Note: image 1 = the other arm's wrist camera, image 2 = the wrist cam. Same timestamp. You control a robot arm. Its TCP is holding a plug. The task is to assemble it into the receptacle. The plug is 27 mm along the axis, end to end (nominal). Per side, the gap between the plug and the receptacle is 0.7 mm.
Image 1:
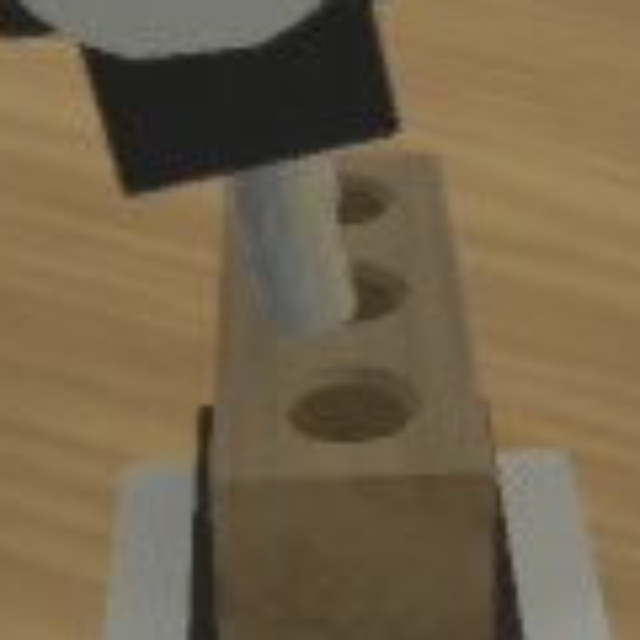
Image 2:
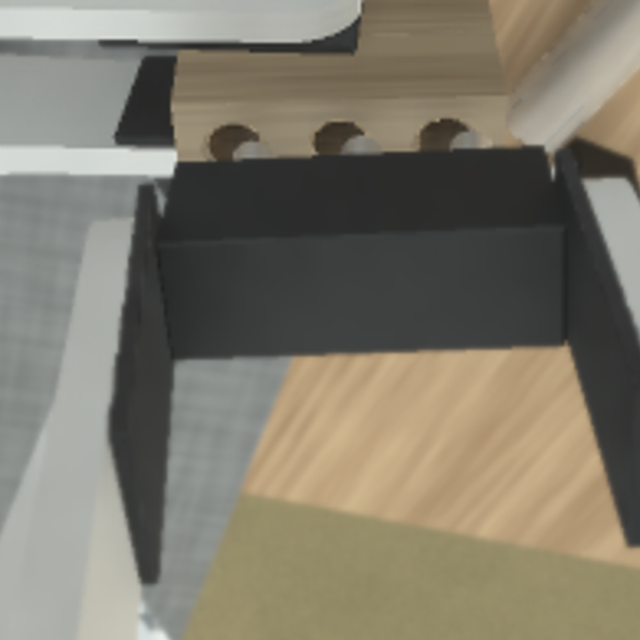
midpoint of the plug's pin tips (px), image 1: (299, 207)
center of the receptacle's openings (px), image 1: (340, 291)
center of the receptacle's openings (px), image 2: (339, 146)
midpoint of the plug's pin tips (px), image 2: (361, 154)
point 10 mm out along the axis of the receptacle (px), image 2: (341, 206)
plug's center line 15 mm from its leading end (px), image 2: (361, 227)
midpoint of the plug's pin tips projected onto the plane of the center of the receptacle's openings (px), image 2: (360, 131)
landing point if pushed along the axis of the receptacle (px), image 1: (301, 272)
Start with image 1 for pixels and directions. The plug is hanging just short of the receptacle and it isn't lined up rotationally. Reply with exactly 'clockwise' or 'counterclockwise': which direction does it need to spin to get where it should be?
clockwise
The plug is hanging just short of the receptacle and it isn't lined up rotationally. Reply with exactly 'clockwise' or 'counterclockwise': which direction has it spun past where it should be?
counterclockwise
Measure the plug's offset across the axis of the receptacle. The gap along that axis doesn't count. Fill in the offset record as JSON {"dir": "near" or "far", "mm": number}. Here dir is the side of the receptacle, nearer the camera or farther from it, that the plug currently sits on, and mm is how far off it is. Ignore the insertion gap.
{"dir": "far", "mm": 2.4}
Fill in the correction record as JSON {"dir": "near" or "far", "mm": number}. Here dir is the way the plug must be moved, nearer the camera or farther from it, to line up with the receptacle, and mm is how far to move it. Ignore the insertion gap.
{"dir": "near", "mm": 2.4}
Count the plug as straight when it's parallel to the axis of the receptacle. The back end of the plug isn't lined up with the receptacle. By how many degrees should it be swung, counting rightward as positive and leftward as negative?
+11°
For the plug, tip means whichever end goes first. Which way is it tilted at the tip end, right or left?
right
